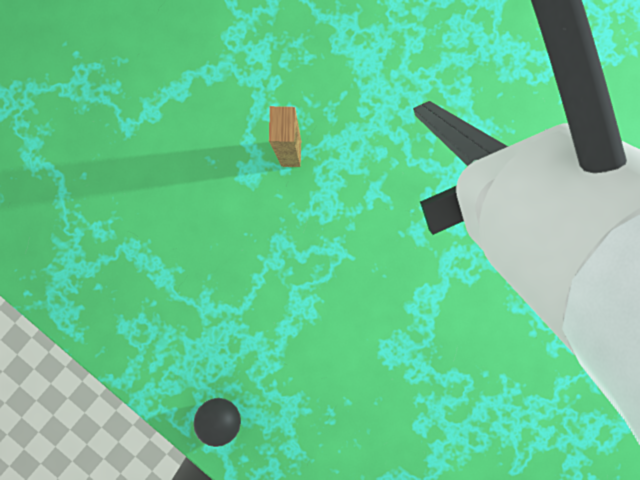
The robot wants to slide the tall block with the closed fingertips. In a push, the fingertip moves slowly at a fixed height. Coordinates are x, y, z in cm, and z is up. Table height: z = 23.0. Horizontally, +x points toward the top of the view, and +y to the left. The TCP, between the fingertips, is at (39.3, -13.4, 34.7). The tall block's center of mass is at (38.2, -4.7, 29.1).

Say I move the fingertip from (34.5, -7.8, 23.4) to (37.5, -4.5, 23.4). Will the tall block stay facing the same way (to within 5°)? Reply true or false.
false
